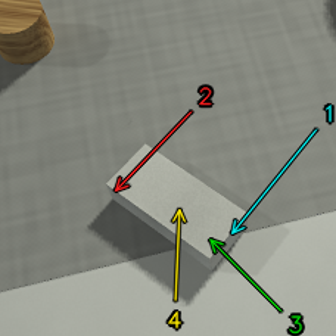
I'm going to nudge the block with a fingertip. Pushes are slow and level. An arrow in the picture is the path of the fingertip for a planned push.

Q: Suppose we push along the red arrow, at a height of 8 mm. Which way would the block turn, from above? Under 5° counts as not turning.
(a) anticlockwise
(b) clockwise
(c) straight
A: a
